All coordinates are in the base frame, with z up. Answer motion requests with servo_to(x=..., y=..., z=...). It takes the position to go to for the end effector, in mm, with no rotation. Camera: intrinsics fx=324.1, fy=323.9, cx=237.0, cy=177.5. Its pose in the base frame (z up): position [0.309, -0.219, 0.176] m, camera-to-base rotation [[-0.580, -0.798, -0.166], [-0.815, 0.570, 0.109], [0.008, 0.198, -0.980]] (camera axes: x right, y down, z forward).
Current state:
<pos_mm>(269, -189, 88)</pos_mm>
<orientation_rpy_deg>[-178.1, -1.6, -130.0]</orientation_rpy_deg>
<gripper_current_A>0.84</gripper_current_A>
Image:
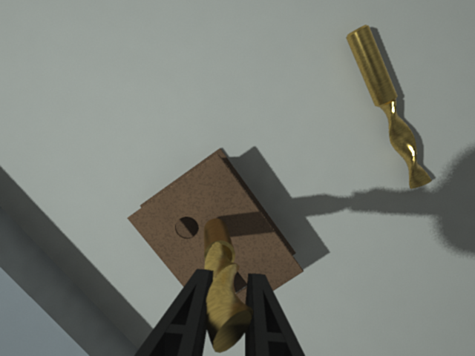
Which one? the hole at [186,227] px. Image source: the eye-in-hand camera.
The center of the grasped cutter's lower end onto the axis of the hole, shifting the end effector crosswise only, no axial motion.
servo_to(x=277, y=-177, z=88)
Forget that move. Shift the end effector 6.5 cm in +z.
servo_to(x=269, y=-189, z=153)
